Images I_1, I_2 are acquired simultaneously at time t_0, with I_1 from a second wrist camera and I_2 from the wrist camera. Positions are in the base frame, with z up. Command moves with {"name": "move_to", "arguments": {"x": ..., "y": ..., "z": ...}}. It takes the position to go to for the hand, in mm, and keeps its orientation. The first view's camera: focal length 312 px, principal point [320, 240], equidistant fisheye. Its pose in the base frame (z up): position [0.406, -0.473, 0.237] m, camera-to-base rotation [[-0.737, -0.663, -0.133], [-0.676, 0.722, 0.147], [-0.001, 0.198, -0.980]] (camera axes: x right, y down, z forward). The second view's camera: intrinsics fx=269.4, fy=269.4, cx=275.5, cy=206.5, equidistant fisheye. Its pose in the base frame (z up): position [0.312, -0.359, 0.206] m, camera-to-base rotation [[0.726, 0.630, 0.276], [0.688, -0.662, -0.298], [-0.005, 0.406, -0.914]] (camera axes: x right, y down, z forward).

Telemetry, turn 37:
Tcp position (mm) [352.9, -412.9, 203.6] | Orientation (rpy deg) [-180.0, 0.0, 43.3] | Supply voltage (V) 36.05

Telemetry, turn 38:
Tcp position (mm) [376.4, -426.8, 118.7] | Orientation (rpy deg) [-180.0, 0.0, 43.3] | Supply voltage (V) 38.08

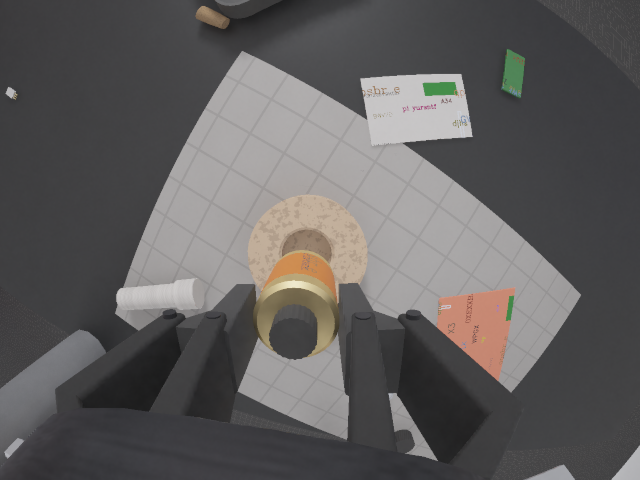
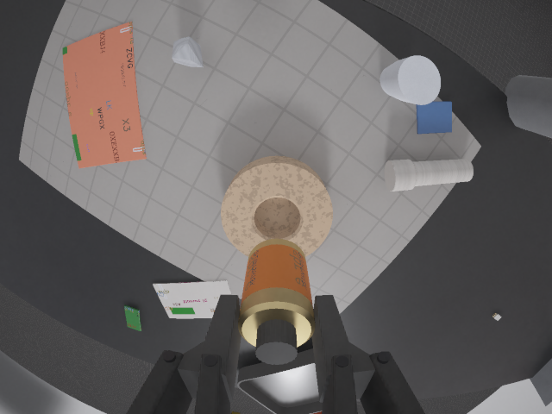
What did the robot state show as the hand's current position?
[376.4, -426.8, 118.7]
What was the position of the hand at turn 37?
[352.9, -412.9, 203.6]
